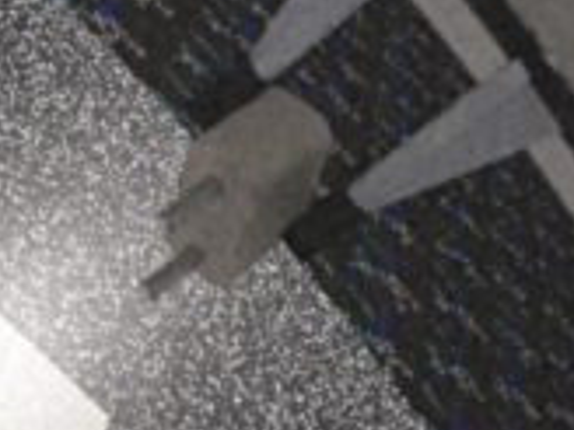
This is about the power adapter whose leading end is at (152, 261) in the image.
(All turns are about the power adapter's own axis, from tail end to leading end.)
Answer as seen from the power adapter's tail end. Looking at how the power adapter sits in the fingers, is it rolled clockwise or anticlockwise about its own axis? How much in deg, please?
clockwise, 24°
